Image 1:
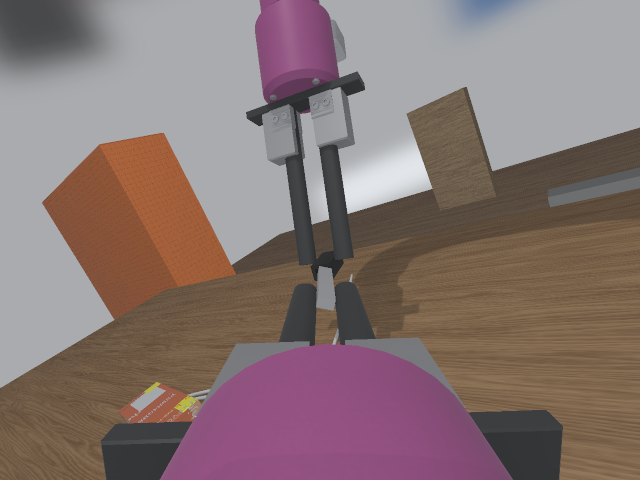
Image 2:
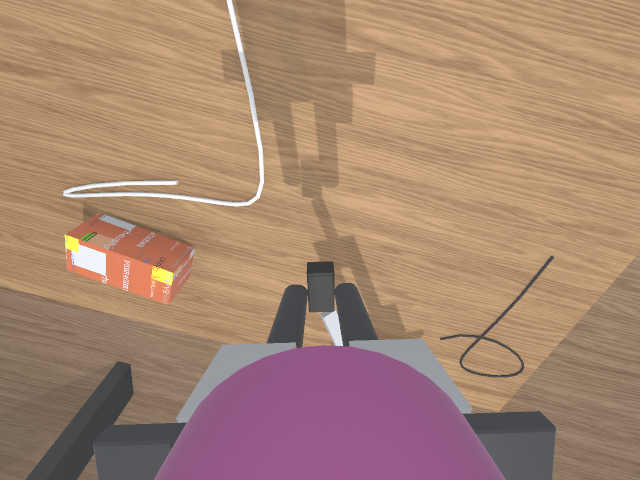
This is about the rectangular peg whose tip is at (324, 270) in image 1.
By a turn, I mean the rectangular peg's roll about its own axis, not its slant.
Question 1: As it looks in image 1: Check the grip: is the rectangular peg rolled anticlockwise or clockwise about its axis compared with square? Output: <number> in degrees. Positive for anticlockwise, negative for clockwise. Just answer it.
-13

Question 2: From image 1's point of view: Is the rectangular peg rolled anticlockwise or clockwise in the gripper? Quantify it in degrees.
clockwise, 13 degrees

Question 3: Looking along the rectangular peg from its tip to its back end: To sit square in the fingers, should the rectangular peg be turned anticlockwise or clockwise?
clockwise

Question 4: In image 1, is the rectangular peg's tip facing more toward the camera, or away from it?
away
